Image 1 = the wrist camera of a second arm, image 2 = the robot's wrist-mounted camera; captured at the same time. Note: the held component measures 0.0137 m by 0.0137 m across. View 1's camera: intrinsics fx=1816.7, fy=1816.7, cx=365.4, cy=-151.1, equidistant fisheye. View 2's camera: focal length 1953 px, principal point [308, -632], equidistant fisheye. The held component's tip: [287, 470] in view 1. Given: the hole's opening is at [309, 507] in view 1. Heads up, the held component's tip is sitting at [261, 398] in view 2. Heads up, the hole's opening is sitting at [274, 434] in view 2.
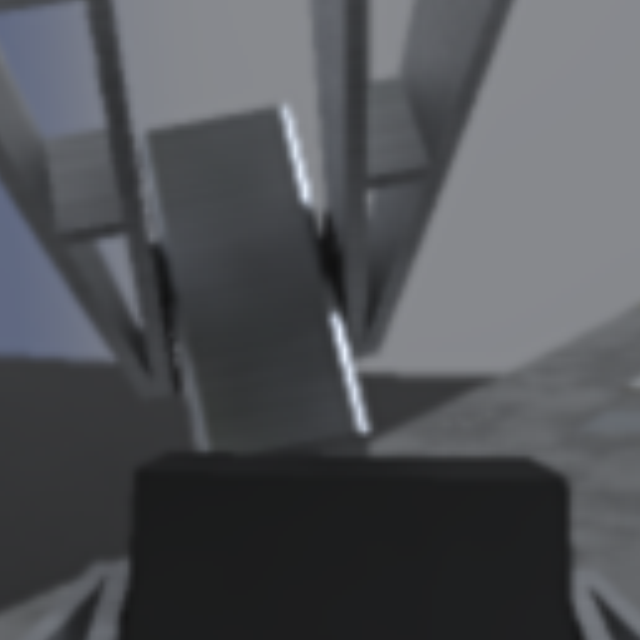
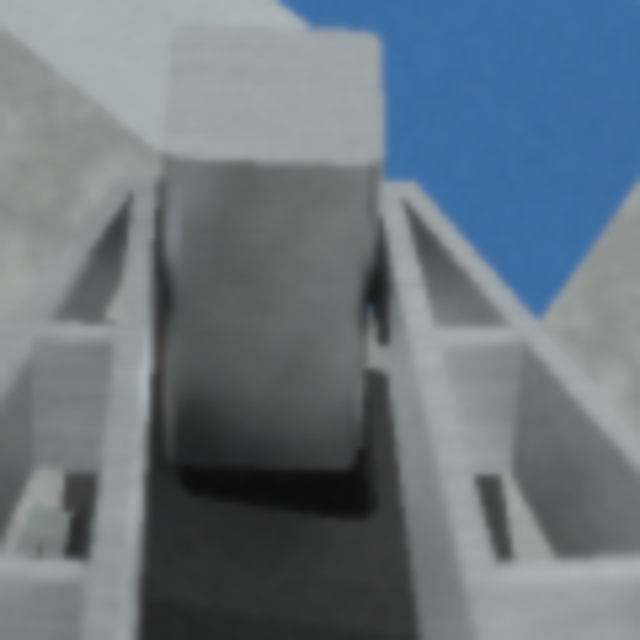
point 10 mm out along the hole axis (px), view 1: [311, 393]
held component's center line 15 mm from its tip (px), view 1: [249, 305]
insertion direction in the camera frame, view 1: [0.00, 0.79, -0.61]
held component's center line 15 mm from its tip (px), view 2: [268, 256]
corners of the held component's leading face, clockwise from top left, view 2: [172, 328], [355, 335], [358, 470], [161, 463]
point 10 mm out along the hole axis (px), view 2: [312, 345]
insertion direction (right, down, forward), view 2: [-0.27, 0.92, 0.27]
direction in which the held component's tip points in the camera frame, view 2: [-0.04, 0.95, 0.31]
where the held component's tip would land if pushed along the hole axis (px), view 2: [250, 426]
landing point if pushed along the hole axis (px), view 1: [286, 508]

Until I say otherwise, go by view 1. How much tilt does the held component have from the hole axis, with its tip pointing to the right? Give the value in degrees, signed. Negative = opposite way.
13

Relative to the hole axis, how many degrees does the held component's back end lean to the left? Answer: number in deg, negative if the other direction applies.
13

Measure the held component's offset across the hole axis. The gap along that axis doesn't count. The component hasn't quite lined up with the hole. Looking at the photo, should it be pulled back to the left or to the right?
It should be pulled back to the right.

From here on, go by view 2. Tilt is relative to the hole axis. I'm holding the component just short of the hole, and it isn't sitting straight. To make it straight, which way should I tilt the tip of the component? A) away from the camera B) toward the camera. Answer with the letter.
B

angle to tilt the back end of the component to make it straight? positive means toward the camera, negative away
-5°
